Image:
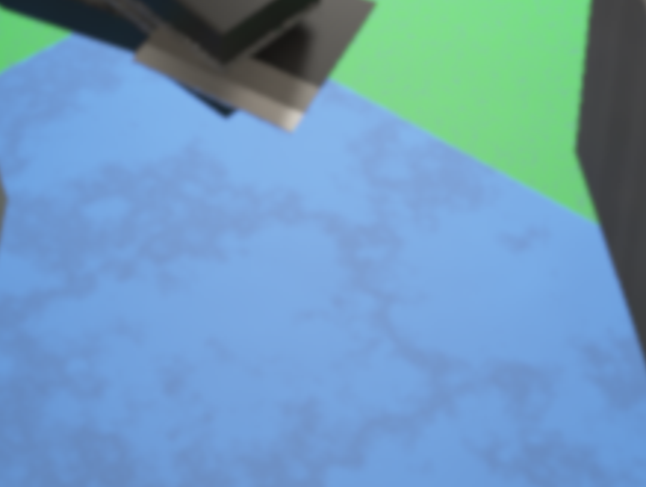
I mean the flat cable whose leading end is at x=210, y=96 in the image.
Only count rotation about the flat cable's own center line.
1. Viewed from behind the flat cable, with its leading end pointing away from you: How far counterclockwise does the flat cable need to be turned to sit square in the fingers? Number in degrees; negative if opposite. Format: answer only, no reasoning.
-5
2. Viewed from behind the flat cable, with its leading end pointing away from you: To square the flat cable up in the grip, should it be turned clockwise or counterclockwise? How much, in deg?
clockwise, 5°
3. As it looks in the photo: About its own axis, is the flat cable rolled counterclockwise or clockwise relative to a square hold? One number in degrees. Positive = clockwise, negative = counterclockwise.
5
